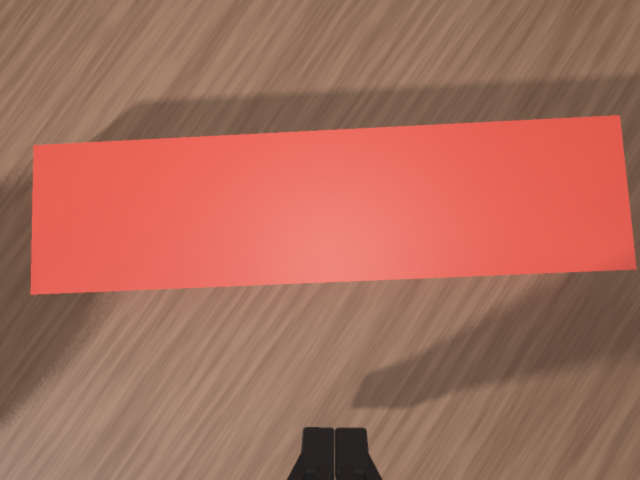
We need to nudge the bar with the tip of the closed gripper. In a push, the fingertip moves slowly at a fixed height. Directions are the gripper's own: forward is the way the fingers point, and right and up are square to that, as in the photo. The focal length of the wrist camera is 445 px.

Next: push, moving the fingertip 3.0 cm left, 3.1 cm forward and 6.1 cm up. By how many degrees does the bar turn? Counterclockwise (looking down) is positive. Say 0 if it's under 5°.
-22

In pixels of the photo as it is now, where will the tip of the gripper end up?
(227, 183)

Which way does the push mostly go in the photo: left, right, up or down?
up

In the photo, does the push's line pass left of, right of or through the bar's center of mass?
Left of it

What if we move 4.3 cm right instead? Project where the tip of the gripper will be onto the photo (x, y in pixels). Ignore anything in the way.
(498, 438)
